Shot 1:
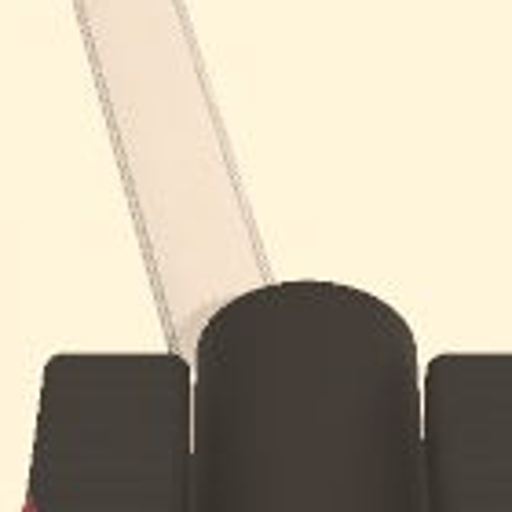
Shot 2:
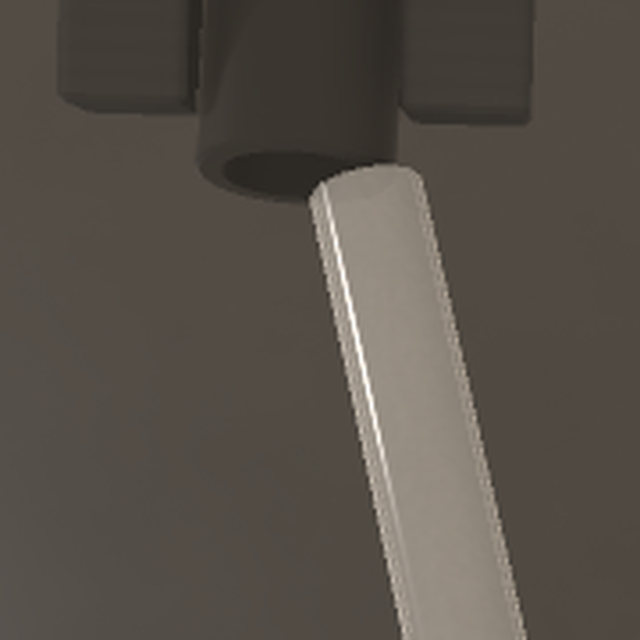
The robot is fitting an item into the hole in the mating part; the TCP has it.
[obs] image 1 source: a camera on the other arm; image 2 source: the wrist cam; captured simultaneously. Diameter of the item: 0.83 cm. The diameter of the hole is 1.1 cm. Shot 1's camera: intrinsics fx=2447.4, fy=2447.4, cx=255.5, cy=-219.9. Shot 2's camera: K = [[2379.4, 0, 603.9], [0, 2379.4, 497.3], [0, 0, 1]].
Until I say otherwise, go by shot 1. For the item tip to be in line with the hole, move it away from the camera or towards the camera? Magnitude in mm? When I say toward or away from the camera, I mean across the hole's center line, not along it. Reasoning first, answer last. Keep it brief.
Shot 1: leading end at (227,333), hole at (306,353)
Shot 2: leading end at (366,190), hole at (295,175)
Let g be the gap along the axis, d the offset away from shot 1's camera, and s the offset to the right in shot 1
s ≈ -5.3 mm
In shot 1 it looks 1.4 mm out along the axis: 0.75 g - 0.66 d - 0.01 s = 1.4
In shot 2 it looks 0.8 mm out along the axis: 0.95 g + 0.31 d + 0.03 s = 0.8
Solving: g = 1.2 mm, d = -0.7 mm
Final answer: Away, 0.7 mm
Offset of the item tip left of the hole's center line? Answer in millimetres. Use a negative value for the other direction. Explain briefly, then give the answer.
Leading end at (227,333), hole at (306,353)
Gap along the axis ≈ 1.2 mm
Pushed straight in, it lands at (227,347)
Its miss has a component of 78.9 px left
Scale that way ≈ 14.9 px/mm
Offset = 78.9 / 14.9 = 5.3 mm
Final answer: 5.3
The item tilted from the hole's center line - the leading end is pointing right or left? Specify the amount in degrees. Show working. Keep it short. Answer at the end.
Leading end at (227,333)
30 mm back along its center line: (134,21)
If it were straight, that would be at (231,37)
The difference has a component of 96.0 px left
At about 12.99 px/mm, that's 96.0 / 12.99 = 7.4 mm
Its rear end leans asin(7.4 / 30) = 14° that way, so its leading end points right
Final answer: Right, 14°
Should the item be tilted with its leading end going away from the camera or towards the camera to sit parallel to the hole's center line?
Towards
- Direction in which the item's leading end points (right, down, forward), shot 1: [0.25, 0.63, -0.74]
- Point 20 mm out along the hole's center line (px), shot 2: (282,440)
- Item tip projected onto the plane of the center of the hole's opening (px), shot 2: (367,175)
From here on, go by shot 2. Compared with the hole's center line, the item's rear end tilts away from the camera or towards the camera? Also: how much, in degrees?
Towards, 6°
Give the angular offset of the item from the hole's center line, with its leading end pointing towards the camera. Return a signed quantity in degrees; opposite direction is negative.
-6
